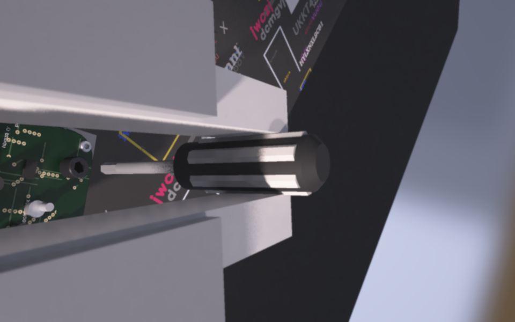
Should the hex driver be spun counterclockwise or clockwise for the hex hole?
Clockwise
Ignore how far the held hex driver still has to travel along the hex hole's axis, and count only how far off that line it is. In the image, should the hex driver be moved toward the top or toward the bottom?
Top
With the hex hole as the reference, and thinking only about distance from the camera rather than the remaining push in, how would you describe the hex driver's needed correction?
Closer to the camera
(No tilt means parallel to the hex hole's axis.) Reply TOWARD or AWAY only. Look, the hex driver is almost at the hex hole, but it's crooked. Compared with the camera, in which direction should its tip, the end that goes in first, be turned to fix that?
TOWARD
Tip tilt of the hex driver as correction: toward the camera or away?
As correction, the tip should be tilted 2.3° toward the camera.
